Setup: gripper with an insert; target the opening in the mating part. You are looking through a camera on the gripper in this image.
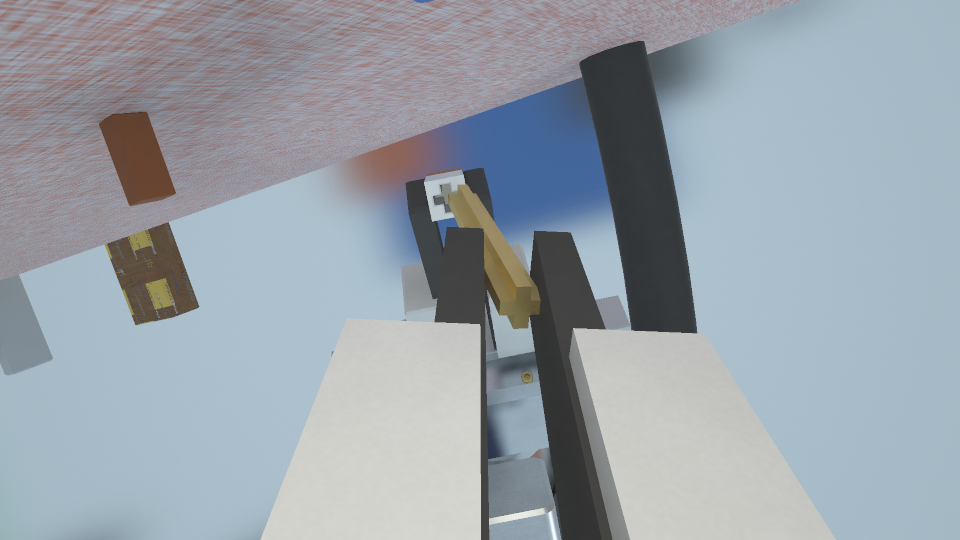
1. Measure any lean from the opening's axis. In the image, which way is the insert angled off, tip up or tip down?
Tip up
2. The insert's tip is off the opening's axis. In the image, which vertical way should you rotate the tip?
Down
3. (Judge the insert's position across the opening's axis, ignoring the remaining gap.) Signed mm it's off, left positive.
-4.1 mm
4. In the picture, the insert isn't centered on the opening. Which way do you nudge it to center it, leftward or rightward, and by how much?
Leftward, 4.1 mm
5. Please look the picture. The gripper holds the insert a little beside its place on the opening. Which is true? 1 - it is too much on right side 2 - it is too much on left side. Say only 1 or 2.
1
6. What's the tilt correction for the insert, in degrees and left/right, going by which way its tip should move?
7° right
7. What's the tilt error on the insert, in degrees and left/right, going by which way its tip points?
7° left
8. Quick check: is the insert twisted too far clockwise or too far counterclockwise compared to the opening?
clockwise
